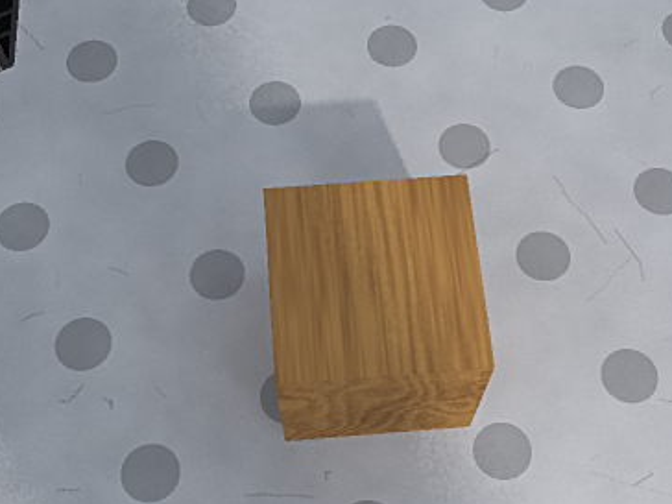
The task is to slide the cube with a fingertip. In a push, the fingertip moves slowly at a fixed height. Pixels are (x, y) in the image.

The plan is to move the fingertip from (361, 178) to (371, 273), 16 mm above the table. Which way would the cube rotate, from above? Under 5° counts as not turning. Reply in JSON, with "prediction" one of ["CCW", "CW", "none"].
{"prediction": "none"}
